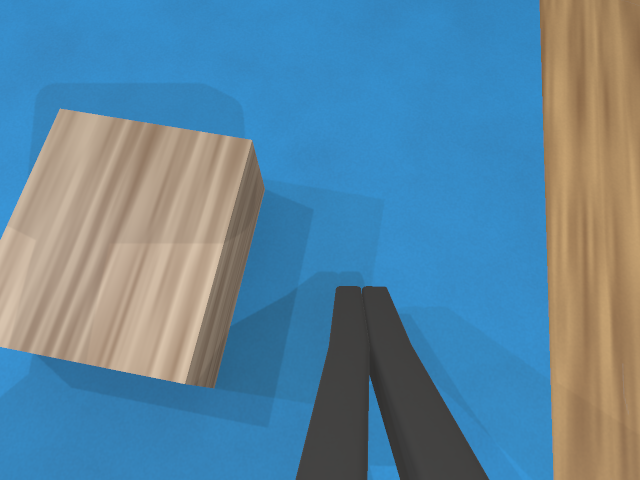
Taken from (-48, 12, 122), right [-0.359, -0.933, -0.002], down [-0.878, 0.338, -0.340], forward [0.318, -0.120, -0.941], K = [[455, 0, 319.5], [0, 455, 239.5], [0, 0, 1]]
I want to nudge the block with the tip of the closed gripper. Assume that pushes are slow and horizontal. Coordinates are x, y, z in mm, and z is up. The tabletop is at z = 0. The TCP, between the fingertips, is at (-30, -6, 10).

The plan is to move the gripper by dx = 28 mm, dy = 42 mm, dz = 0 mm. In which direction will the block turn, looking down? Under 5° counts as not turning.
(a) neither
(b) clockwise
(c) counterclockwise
a
